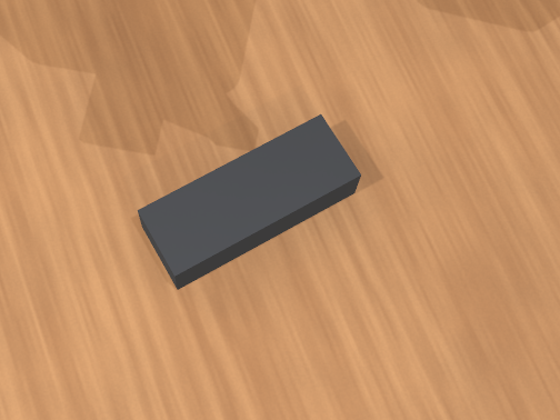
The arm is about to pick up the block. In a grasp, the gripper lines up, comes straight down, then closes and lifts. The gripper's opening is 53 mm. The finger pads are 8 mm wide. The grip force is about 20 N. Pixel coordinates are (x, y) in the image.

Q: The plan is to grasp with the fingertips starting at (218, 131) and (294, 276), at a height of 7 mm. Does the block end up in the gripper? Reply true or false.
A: true
